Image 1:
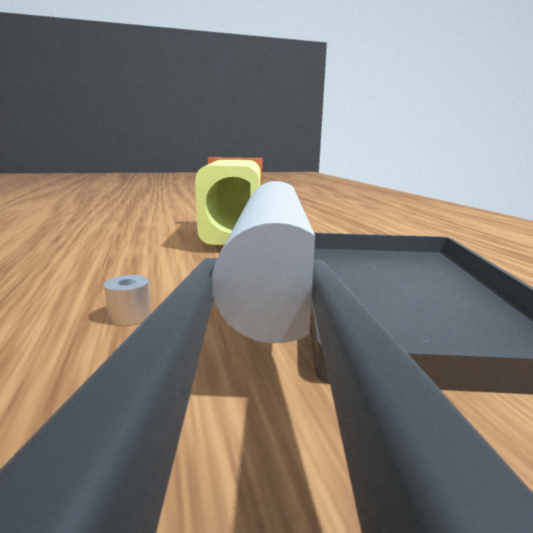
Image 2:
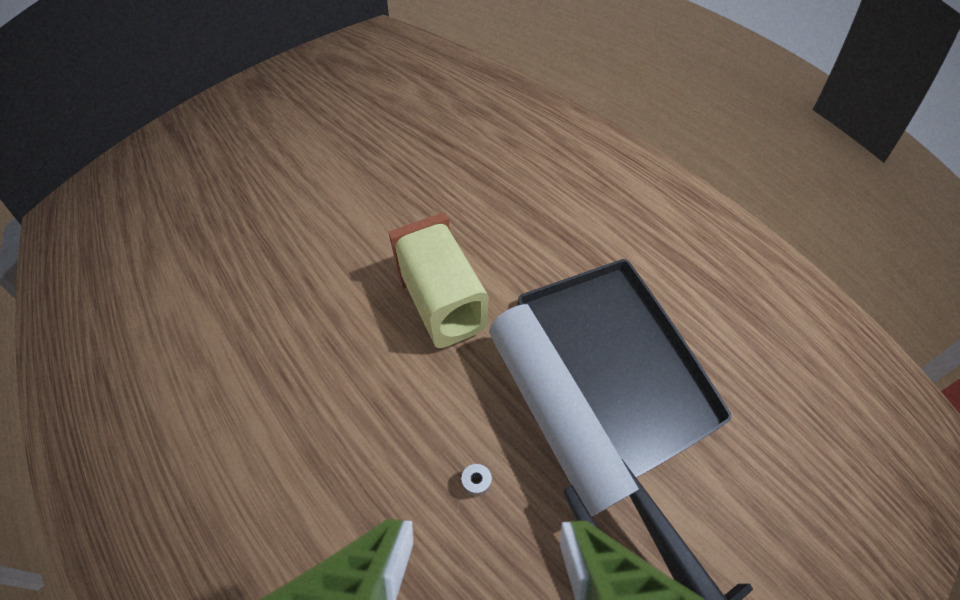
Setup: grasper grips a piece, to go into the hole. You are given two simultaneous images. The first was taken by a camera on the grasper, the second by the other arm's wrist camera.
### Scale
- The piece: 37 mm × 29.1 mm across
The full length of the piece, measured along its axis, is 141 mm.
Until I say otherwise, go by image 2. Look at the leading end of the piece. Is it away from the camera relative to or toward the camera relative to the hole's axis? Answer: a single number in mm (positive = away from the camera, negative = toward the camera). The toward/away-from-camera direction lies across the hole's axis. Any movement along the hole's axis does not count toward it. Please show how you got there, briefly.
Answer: Leading end at [512, 321], hole at [465, 319]
Gap along the axis ≈ 16.5 mm
Pushed straight in, it lands at [502, 304]
Its miss has a component of 5.1 px away from the camera
Scale that way ≈ 0.67 px/mm
Offset = 5.1 / 0.67 = 7.6 mm
Answer: 7.6
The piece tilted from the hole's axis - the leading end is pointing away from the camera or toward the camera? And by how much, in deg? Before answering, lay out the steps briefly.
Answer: If it were straight, the piece would be seen about 64° from end-on
It's seen about 62° from end-on
Its rear end leans 64 - 62 = 2° toward the camera, so its leading end points away from the camera
Answer: away, 2°
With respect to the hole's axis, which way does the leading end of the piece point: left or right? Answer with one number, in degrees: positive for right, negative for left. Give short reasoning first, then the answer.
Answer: Leading end at [512, 321]
50 mm back along its center line: [546, 380]
If it were straight, that would be at [548, 380]
The difference has a component of 1.4 px left
At about 1.53 px/mm, that's 1.4 / 1.53 = 0.9 mm
Its rear end leans asin(0.9 / 50) = 1° that way, so its leading end points right
Answer: 1
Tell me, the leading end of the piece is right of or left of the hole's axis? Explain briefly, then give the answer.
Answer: Leading end at [512, 321], hole at [465, 319]
Gap along the axis ≈ 16.5 mm
Pushed straight in, it lands at [502, 304]
Its miss has a component of 38.9 px right
Scale that way ≈ 1.41 px/mm
Offset = 38.9 / 1.41 = 27.6 mm
Answer: right
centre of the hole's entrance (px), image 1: [233, 205]
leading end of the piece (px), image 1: [275, 210]
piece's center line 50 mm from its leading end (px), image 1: [275, 225]
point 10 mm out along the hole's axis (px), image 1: [232, 208]
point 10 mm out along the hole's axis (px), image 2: [471, 330]
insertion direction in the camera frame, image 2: [-0.44, -0.75, 0.49]
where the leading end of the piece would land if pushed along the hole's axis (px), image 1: [275, 206]
